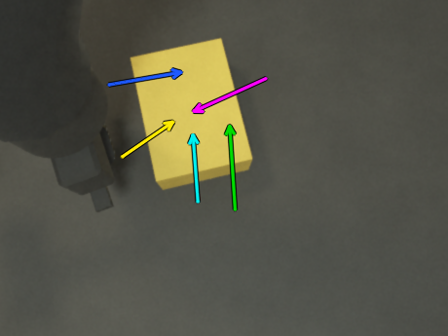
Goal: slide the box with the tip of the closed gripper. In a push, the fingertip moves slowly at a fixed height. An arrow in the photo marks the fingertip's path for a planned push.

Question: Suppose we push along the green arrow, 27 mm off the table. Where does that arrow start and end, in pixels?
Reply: From (235, 209) to (229, 126)

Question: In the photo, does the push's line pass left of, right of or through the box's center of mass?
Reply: Right of it

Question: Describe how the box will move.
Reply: It slides, and turns counterclockwise by about 25° (seen from above).
